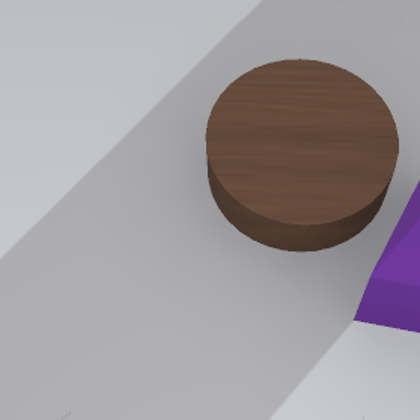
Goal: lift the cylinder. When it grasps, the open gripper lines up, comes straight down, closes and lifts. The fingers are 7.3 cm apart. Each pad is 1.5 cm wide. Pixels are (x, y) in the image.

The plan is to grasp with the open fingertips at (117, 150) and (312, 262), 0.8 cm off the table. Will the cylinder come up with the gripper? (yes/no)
no
